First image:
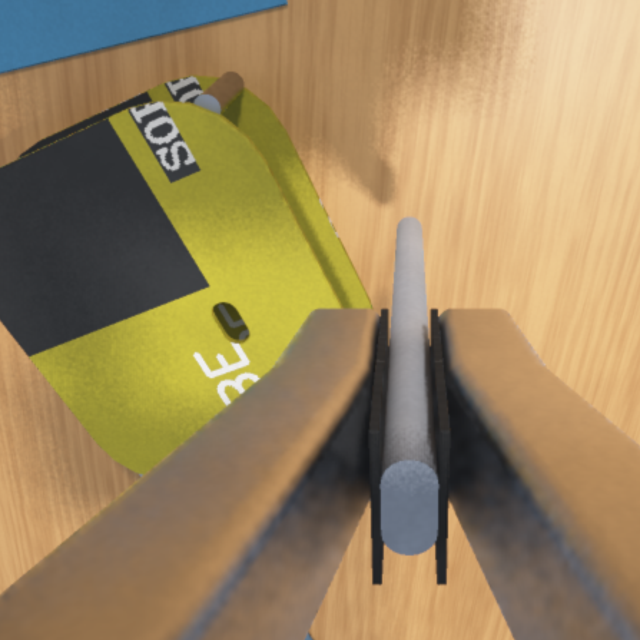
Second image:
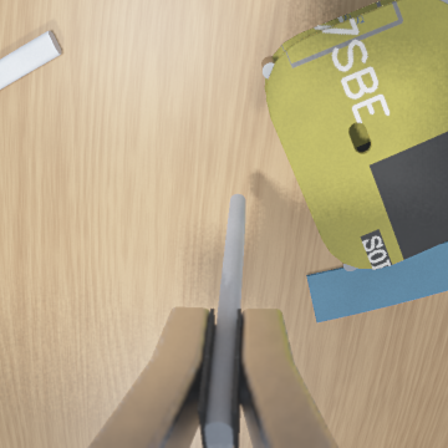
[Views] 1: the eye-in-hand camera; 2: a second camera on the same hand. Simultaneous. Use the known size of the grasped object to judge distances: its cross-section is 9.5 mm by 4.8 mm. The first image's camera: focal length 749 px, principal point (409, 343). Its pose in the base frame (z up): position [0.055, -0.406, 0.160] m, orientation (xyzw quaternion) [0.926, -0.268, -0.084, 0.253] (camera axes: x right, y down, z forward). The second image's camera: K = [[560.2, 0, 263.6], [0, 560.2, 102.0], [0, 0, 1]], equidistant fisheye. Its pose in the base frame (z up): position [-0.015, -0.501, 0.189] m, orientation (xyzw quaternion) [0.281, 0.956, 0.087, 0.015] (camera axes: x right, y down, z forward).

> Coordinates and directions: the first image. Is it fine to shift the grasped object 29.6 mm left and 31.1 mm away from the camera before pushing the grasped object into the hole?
Not yet. Swing the grasped object's rear end 8° away from the camera, pivoting on its tip. Twist it 23° counterclockwise, as seen from its rear end. Then make that move, and slide it straight in.
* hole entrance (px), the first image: (230, 323)
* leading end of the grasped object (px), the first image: (409, 241)
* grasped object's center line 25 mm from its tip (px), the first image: (409, 281)
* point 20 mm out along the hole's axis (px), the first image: (206, 376)
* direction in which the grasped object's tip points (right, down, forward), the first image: [0.00, -0.38, 0.92]
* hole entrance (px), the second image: (360, 138)
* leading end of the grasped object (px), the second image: (238, 207)
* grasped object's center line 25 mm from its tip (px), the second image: (234, 252)
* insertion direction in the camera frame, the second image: [-0.02, -0.17, 0.98]
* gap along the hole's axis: 3.9 mm
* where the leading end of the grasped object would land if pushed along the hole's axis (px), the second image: (238, 203)
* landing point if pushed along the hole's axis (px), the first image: (409, 233)
